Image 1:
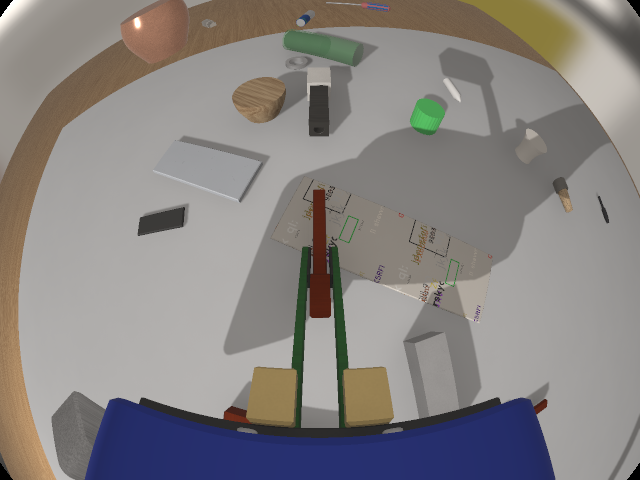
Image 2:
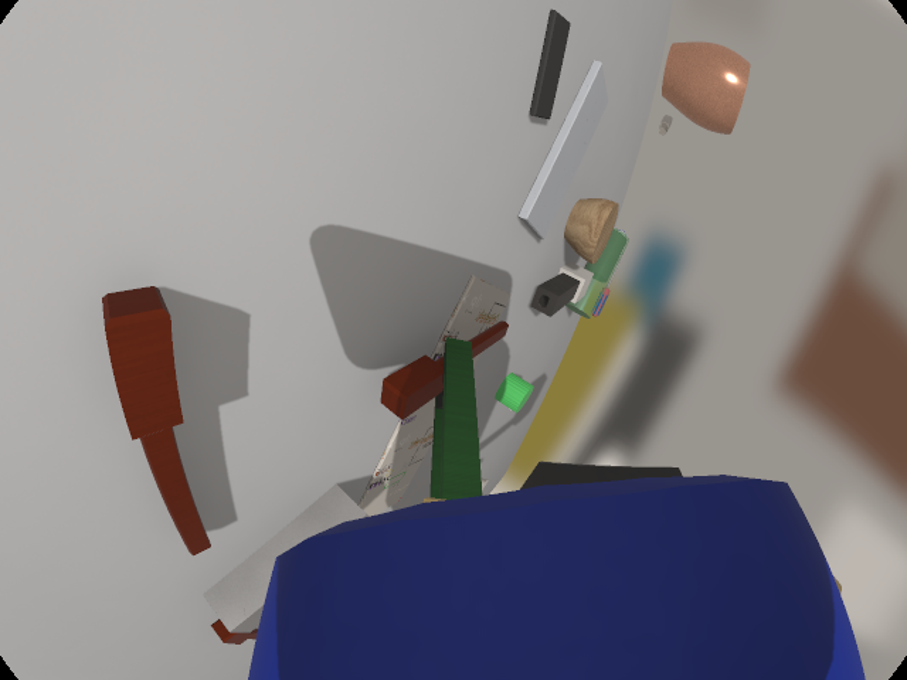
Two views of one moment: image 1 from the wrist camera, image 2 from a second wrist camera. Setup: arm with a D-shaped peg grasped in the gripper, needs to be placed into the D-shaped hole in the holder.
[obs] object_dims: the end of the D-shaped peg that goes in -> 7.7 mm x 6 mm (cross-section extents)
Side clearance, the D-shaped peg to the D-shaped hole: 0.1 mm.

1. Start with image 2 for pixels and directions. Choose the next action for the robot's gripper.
It's lined up and straight, so slide it straight in.
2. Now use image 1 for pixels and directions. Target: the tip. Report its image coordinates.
(319, 191)
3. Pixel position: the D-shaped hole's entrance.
(319, 129)
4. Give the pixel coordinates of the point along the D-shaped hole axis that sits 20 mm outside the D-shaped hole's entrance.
(319, 149)
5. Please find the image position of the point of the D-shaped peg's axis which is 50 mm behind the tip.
(319, 272)
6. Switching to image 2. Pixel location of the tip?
(503, 328)
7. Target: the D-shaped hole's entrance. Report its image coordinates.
(544, 301)
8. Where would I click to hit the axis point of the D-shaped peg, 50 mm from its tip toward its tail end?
(438, 370)
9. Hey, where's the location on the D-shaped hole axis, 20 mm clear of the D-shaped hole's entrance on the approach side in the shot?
(531, 310)
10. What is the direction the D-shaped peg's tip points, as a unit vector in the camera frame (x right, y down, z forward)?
[0.59, -0.34, 0.74]
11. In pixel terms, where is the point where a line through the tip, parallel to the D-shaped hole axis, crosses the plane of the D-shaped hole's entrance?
(544, 301)
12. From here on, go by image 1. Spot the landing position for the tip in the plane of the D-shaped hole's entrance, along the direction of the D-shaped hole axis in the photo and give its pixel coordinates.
(318, 129)
